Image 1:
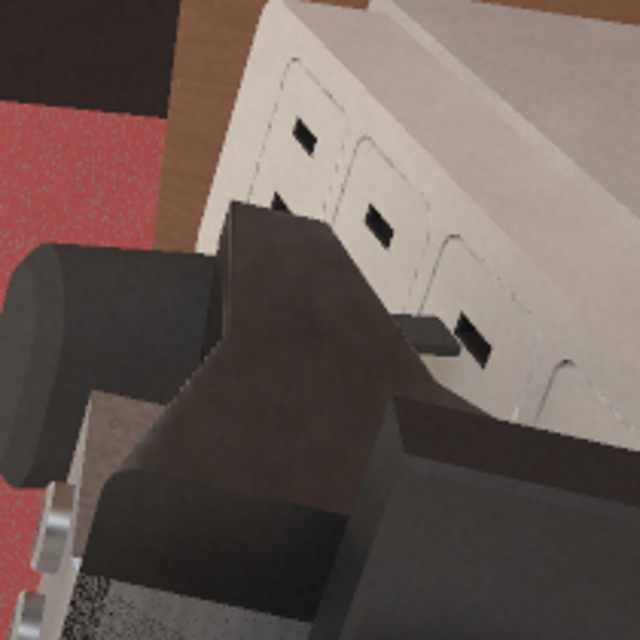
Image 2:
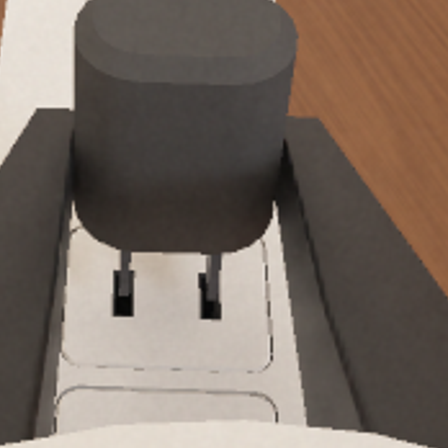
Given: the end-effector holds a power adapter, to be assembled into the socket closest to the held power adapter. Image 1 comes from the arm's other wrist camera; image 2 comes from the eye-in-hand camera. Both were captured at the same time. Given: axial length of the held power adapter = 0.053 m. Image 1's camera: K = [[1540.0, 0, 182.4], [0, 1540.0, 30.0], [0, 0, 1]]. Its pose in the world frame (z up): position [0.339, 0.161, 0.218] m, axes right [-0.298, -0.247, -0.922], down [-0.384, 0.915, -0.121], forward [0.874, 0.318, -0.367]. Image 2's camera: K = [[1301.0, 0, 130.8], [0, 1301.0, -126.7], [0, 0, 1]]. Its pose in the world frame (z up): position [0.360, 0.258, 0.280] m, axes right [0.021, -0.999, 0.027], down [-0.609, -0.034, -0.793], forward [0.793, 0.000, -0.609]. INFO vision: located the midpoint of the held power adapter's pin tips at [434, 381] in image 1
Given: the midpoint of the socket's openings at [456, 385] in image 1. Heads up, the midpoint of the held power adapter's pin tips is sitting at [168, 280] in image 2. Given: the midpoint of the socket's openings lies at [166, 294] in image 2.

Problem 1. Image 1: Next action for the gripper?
It's lined up and straight, so push it straight in.
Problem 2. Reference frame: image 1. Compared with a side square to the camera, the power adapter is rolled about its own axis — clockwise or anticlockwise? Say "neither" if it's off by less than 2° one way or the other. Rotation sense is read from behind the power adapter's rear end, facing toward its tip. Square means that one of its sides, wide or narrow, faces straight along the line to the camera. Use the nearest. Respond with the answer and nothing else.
clockwise
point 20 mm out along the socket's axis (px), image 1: [306, 378]
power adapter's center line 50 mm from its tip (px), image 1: [32, 364]
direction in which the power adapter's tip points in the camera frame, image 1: [0.92, 0.12, 0.37]
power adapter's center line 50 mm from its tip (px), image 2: [185, 34]
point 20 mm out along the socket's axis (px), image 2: [172, 207]
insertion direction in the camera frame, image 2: [-0.03, 0.79, 0.61]
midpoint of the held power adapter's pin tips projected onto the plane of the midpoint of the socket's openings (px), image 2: [167, 292]
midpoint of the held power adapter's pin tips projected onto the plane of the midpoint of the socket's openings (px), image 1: [454, 382]
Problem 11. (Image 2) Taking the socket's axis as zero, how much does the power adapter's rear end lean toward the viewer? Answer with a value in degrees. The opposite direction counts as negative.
0
